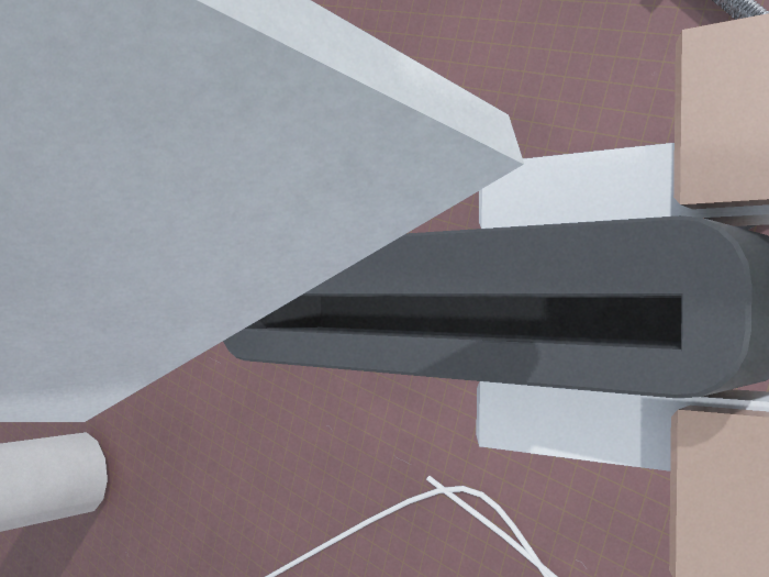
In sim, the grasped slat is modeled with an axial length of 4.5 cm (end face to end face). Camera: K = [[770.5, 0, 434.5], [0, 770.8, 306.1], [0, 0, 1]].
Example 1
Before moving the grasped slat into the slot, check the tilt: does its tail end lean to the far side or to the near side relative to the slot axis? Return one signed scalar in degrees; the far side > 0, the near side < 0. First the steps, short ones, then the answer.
If it were straight, the grasped slat would be seen about 52° from end-on
It's seen about 52° from end-on
Its tail end leans 52 - 52 = 0°
=> 0
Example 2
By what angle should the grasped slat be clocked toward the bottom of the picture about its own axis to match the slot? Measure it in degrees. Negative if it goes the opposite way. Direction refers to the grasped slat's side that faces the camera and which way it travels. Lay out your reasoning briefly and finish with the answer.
Across its leading end, its midline runs from x=248, y=281 to x=256, y=322
Matched to the slot, that would run from x=254, y=279 to x=250, y=324
So it's rolled about 23° toward the top of the picture
=> 23
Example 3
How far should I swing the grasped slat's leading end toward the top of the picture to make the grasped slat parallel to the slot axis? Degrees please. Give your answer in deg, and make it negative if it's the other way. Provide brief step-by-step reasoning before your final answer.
Leading end at x=252, y=301
20 mm back along its center line: x=69, y=274
If it were straight, that would be at x=65, y=299
The difference has a component of 25.4 px toward the top of the picture
At about 11.52 px/mm, that's 25.4 / 11.52 = 2.2 mm
Its tail end leans asin(2.2 / 20) = 6° that way, so its leading end points toward the bottom of the picture
=> 6
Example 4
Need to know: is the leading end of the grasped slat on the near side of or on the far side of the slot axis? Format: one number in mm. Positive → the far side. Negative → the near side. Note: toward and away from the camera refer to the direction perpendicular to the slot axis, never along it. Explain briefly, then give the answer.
Leading end at x=252, y=301, slot at x=407, y=316
Gap along the axis ≈ 21.3 mm
Pushed straight in, it lands at x=386, y=303
Its miss has a component of 20.5 px to the far side
Scale that way ≈ 5.88 px/mm
Offset = 20.5 / 5.88 = 3.5 mm
=> 3.5
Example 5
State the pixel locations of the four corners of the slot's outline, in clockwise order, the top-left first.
x=235, y=294, x=680, y=295, x=680, y=349, x=234, y=329
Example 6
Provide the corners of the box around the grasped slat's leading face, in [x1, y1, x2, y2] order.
[82, 115, 525, 421]
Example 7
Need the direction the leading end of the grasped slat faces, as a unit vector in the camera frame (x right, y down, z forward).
[0.61, 0.11, 0.78]
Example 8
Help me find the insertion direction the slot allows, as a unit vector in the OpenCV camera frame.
[0.63, 0.00, 0.78]
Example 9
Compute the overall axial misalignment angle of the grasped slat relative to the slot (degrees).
6
